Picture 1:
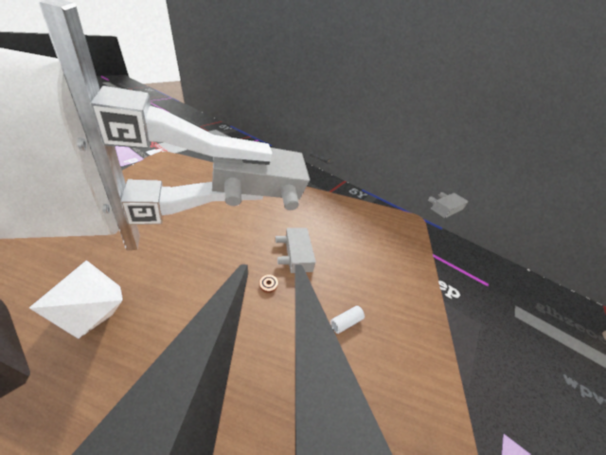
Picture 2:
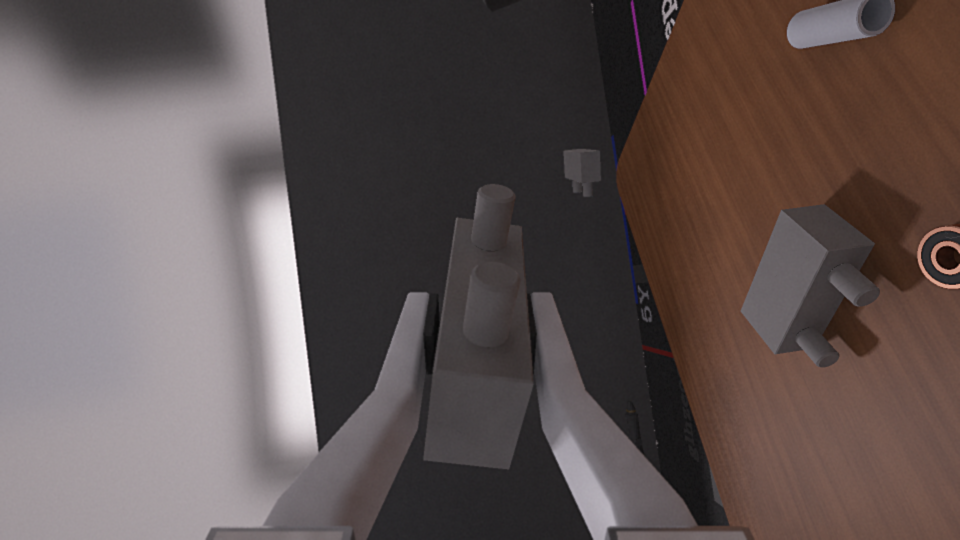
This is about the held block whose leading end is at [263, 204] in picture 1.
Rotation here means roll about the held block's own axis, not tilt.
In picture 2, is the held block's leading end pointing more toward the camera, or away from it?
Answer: toward
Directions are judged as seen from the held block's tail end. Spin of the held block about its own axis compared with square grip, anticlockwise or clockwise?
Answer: anticlockwise
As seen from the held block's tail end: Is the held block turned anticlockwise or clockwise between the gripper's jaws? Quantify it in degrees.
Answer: 2 deg anticlockwise
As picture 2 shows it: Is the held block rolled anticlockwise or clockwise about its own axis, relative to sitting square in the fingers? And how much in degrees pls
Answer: 2 deg clockwise
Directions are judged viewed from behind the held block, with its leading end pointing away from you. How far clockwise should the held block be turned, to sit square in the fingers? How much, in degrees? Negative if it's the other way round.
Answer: +2
